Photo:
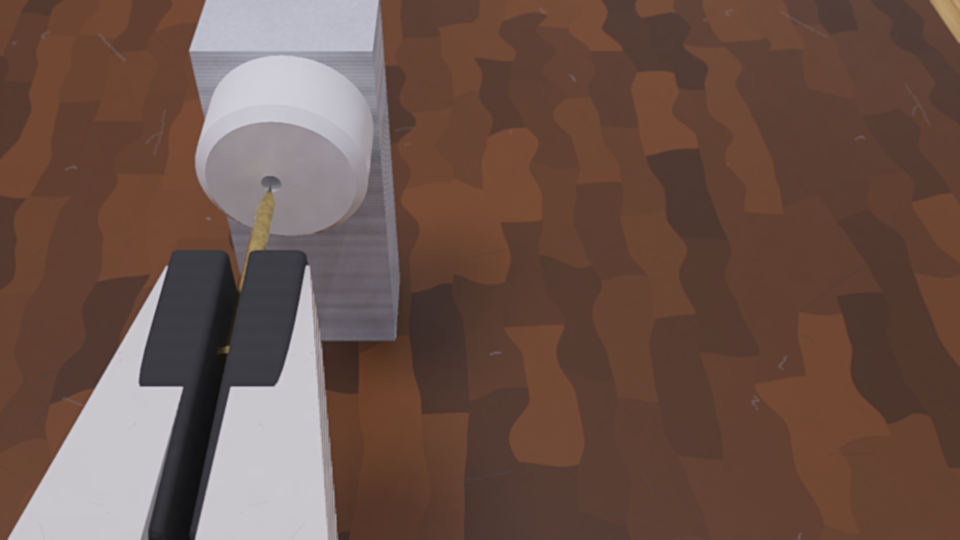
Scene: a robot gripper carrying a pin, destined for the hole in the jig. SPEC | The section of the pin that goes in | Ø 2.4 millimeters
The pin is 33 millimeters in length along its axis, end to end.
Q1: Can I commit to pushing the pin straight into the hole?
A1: No. Swing the pin's rear end 2° away from the viewer, pivoting on its tip. Then slide it straight in.
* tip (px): [270, 189]
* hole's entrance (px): [271, 183]
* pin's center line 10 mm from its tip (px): [259, 236]
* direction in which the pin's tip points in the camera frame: [0.00, -0.68, 0.73]
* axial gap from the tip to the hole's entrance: 1.2 mm
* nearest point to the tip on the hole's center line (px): [270, 189]
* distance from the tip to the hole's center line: 0.0 mm
